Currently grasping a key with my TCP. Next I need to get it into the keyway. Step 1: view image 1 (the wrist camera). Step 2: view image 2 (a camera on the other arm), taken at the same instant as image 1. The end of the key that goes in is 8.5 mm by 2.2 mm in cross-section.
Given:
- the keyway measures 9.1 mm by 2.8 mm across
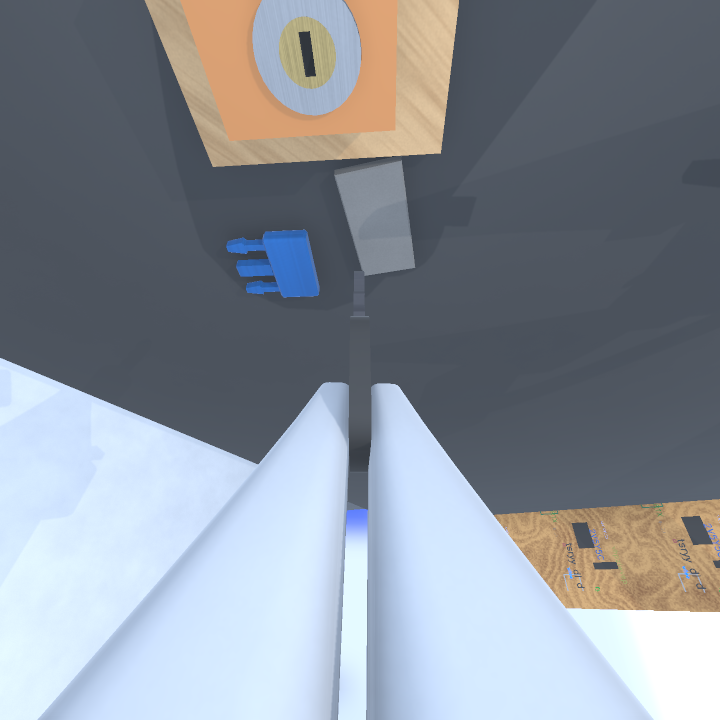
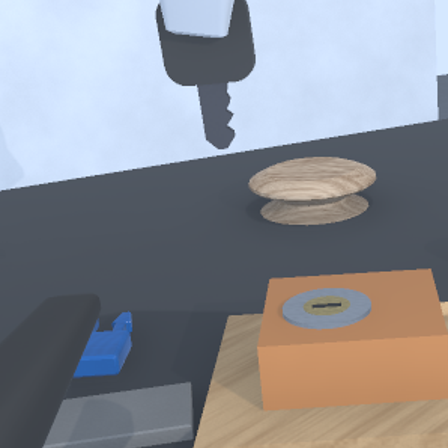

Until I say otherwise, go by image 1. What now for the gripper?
Swing the key's tail end 2° closer to the camera, pivoting on its tip. Twist it 4° counterclockwise, as seen from its tail end. Move the key 17.9 mm left and 20.8 mm closer to the camera. Then guide it straight in.
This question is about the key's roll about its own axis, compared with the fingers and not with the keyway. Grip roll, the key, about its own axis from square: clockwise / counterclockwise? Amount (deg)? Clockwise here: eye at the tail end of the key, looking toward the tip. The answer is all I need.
0°
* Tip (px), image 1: (358, 274)
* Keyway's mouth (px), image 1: (307, 55)
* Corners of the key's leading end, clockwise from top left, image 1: (353, 270), (364, 270), (363, 278), (354, 278)
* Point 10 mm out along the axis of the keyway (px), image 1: (303, 70)
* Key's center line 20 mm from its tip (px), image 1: (359, 349)
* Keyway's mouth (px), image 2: (326, 305)
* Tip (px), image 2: (223, 147)
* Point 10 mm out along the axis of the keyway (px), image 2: (324, 275)
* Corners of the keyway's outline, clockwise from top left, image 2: (312, 304), (341, 302), (341, 306), (311, 308)
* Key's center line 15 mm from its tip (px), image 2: (215, 94)
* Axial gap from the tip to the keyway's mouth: 54.2 mm
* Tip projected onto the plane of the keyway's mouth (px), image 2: (242, 327)
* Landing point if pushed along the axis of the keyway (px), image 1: (361, 152)
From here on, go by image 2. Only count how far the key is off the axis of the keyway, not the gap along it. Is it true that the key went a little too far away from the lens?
No
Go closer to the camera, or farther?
Farther.
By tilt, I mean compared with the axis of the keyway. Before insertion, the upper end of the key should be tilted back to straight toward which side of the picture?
Right
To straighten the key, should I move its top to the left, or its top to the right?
Top to the right
